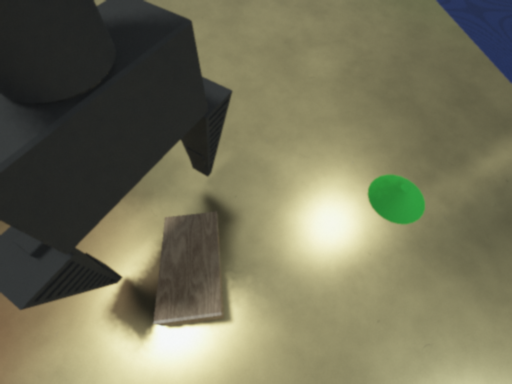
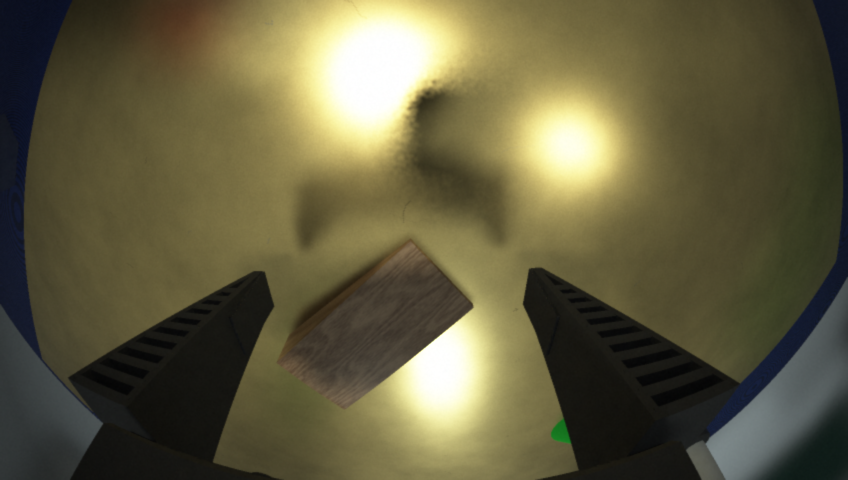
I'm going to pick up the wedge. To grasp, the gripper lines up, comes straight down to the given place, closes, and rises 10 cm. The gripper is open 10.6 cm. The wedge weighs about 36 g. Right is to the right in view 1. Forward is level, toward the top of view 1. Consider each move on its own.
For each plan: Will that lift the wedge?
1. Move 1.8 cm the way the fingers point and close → No.
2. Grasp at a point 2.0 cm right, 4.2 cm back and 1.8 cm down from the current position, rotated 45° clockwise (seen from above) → Yes.
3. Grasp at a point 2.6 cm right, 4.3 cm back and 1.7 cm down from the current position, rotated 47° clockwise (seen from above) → Yes.
